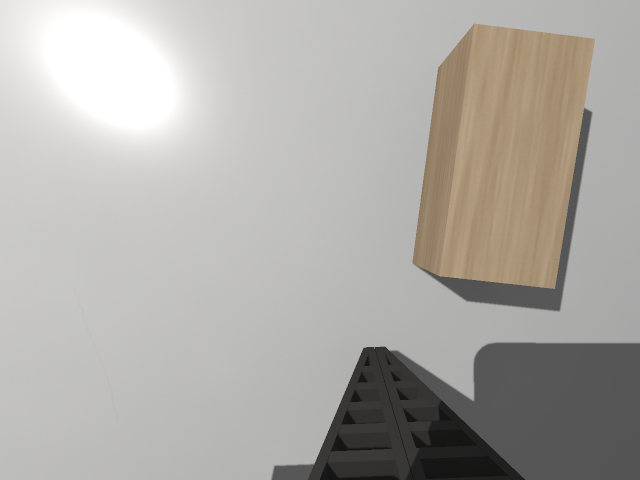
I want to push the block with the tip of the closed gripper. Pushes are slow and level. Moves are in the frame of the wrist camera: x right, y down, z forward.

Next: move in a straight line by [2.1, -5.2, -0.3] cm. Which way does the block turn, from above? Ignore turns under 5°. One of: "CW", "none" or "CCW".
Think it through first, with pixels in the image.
The push goes from [373, 363] to [446, 194].
In the image, it goes mostly up.
The center of mass is at [490, 167]. Projected to the push's height, it's at [480, 170].
The push's line passes left of the center of mass.
Pushing up, left of the center of mass, turns it clockwise.
Answer: CW

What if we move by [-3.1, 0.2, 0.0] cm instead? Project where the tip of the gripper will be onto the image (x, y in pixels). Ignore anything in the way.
[274, 371]
